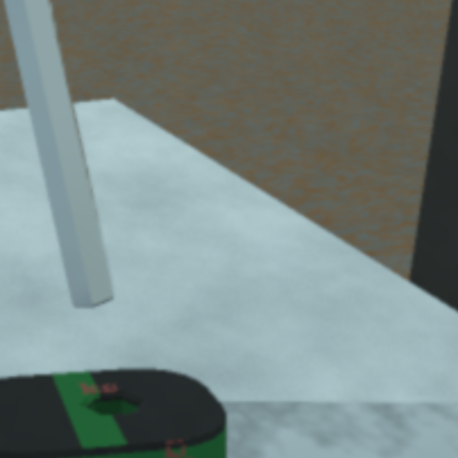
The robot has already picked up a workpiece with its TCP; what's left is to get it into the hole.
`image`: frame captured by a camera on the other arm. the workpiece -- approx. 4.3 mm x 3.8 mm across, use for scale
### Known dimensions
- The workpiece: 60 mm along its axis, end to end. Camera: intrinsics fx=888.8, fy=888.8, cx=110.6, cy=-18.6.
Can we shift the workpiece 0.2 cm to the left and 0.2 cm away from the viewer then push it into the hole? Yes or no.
No. That move goes the wrong way. Tilt the workpiece's back end 13 deg to the right and 4 deg away from the viewer, pivoting on its leading end. Roll it 16 deg clockwise, as seen from its back end. Move the workpiece 0.2 cm to the right and 0.2 cm away from the viewer. Then push it straight in.
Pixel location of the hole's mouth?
(113, 402)
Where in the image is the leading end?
(94, 299)
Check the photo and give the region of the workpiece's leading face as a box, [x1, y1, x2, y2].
[73, 291, 115, 308]
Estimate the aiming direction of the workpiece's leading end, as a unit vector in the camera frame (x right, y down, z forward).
[0.22, 0.98, -0.01]
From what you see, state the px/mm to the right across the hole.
11.1
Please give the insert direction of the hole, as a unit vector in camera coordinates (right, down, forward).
[-0.01, 1.00, -0.08]
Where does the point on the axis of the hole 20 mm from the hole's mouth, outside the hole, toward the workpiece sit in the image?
(115, 177)
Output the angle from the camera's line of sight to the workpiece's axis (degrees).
72
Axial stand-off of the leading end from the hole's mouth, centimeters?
0.9 cm
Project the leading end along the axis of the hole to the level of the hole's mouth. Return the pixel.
(93, 409)
